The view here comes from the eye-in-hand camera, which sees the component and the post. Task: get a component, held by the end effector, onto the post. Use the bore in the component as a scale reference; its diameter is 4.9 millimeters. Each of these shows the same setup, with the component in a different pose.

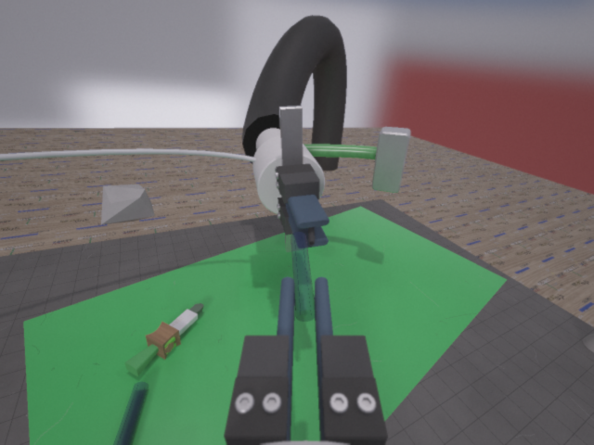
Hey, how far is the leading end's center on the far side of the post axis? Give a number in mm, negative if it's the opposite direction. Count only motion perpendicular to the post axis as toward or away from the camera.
-7
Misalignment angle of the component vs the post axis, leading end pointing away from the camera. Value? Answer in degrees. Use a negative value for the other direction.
-7
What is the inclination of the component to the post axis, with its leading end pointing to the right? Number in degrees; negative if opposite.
-4
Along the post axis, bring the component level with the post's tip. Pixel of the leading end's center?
(298, 234)
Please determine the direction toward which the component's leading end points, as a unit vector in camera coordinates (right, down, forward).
[-0.07, -0.62, 0.78]

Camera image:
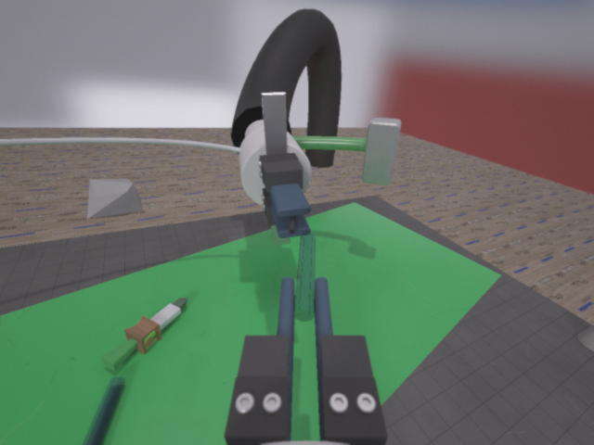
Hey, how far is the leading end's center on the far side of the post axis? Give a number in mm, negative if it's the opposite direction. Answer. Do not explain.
4
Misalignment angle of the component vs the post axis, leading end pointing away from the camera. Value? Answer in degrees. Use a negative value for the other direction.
-6
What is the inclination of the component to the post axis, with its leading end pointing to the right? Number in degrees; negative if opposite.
3
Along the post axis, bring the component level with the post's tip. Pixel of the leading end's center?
(308, 237)
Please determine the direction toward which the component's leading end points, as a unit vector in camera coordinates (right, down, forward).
[0.05, -0.61, 0.79]

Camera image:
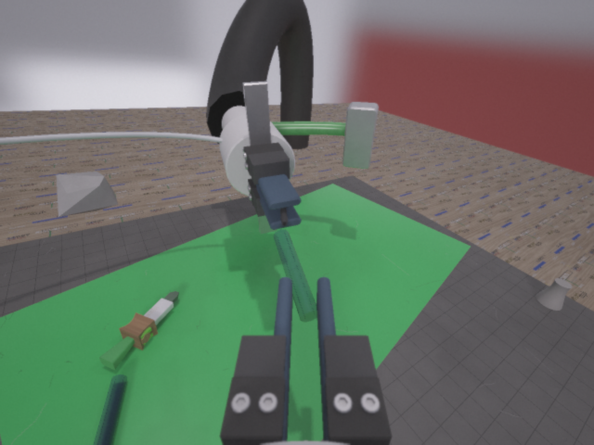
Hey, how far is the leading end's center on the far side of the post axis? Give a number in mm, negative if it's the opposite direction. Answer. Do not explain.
0
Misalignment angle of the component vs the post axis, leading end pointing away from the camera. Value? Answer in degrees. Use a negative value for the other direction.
-8
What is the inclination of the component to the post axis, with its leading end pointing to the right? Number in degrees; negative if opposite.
-11
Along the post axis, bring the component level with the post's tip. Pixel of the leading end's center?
(280, 224)
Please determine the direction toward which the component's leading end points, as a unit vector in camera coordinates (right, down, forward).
[-0.30, -0.67, 0.68]

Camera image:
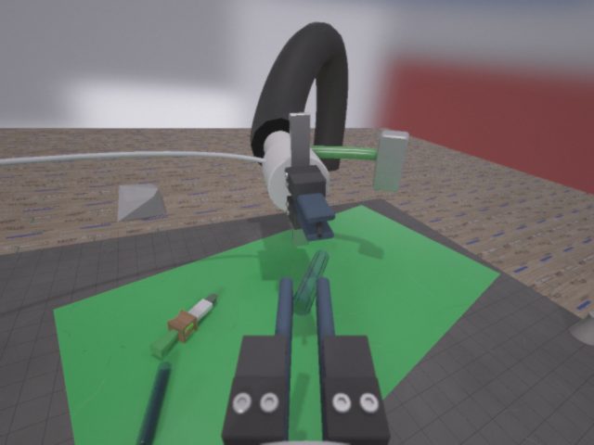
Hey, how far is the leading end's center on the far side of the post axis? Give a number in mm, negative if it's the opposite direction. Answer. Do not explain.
-2
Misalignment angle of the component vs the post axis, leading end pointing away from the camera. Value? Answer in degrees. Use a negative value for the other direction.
15
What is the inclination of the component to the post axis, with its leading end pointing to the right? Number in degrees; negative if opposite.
12
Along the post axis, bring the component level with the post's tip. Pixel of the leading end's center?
(319, 233)
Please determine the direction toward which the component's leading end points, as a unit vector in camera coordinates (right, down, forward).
[0.25, -0.31, 0.92]

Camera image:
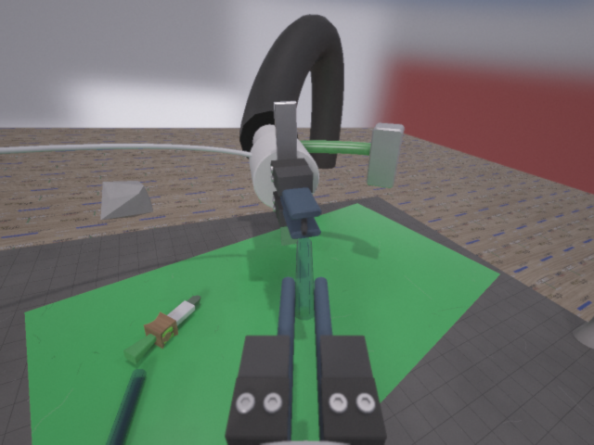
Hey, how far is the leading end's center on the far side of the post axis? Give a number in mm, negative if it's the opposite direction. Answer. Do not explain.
0
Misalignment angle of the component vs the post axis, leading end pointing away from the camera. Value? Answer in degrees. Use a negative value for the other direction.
0
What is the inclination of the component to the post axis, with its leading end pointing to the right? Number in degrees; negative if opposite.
0
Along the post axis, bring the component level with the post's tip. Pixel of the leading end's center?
(304, 233)
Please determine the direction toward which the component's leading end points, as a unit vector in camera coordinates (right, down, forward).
[0.01, -0.53, 0.85]
